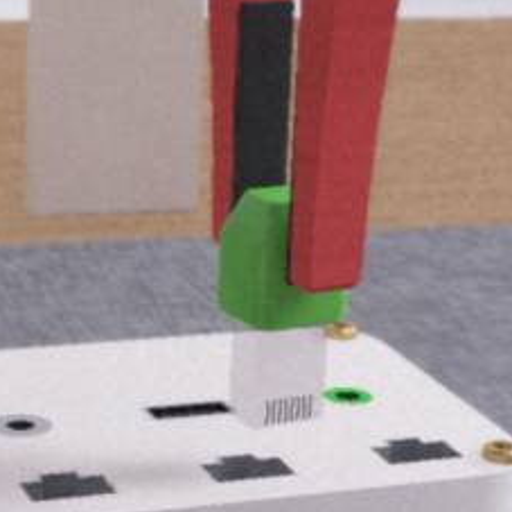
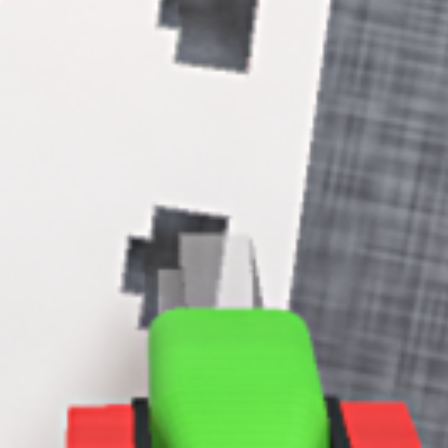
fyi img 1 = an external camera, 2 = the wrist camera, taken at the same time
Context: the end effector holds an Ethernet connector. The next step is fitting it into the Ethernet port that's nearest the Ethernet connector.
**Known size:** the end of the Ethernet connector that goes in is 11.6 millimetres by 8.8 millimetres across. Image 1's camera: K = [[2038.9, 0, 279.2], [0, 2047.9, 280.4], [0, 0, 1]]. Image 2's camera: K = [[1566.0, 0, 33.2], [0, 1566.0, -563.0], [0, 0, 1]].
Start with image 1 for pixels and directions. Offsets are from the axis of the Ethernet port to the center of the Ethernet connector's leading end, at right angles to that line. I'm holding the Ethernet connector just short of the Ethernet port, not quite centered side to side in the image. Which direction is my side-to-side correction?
Leftward.
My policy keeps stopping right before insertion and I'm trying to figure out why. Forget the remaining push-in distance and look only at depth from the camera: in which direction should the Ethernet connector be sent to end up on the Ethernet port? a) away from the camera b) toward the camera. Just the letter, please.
a
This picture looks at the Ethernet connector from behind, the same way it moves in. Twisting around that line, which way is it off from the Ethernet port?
Counterclockwise.
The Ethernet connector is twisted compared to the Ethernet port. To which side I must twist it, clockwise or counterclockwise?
Clockwise
